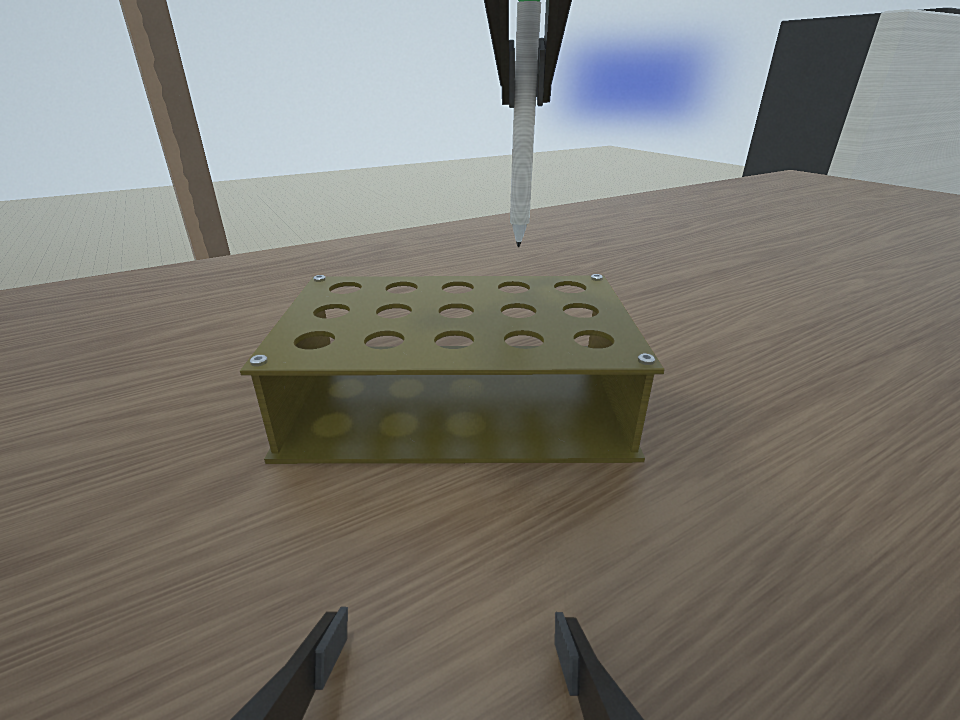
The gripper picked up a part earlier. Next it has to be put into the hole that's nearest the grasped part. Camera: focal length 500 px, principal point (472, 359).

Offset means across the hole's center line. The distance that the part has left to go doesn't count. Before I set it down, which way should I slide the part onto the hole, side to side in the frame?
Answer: Left
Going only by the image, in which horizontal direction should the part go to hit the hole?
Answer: Leftward
